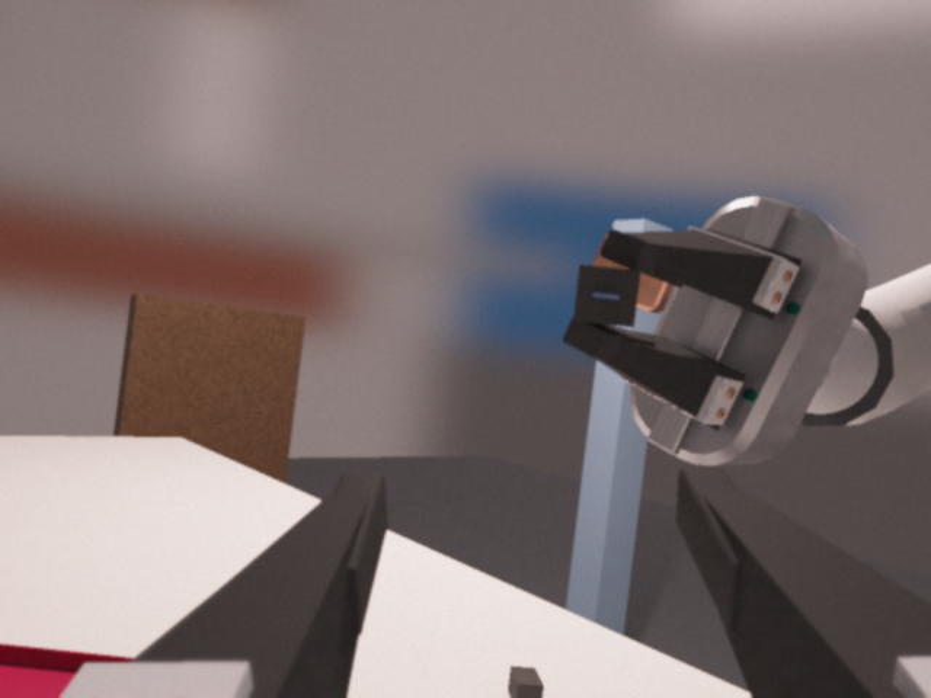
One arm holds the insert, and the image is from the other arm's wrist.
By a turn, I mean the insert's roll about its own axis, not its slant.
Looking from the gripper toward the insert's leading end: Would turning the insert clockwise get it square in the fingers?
No
